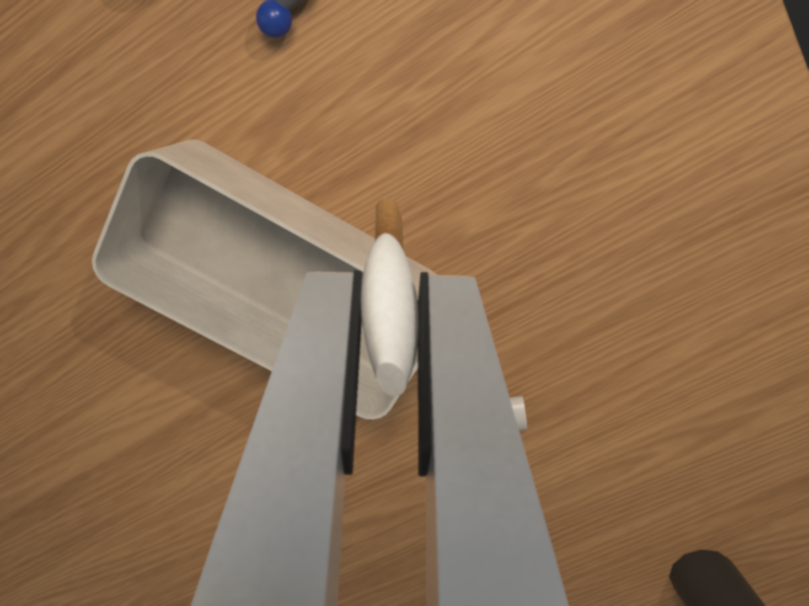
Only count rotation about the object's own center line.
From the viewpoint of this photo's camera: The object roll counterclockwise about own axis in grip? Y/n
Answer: yes
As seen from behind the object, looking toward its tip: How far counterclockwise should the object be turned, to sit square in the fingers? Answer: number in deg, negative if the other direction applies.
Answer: -16.5
